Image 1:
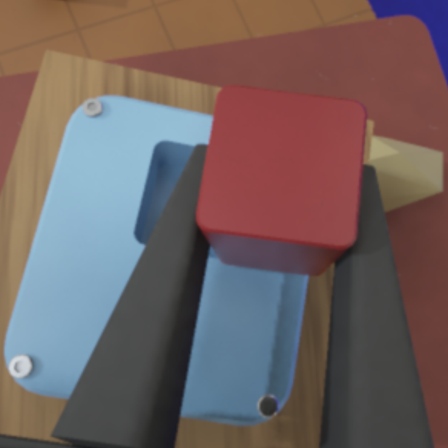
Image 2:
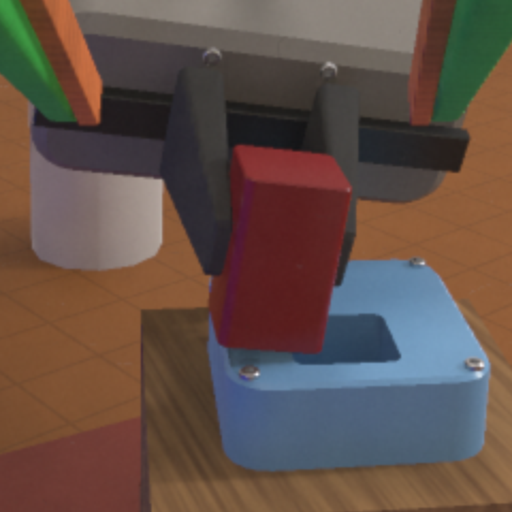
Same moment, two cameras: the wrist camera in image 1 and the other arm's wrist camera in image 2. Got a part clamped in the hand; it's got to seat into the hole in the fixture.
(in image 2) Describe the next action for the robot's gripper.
Swing the part's upper end 7.8° left, pivoting on its lower end. Shift the part 20 mm right and 2 mm farther from the camera. Then slide it straight in.
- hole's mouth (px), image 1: x=198, y=199
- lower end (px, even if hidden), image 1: x=277, y=217
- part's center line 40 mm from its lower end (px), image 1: x=283, y=170
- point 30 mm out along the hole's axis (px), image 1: x=201, y=165
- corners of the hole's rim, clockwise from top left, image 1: x=155, y=137, x=260, y=159, x=241, y=263, x=130, y=242
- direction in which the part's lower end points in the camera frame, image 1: [-0.01, 0.27, 0.96]
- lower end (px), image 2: x=263, y=327
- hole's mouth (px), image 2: x=340, y=338
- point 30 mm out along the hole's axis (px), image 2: x=345, y=231
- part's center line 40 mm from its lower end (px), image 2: x=288, y=183
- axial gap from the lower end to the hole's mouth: 3 mm
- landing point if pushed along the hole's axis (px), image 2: x=262, y=338
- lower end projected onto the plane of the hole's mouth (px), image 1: x=275, y=219
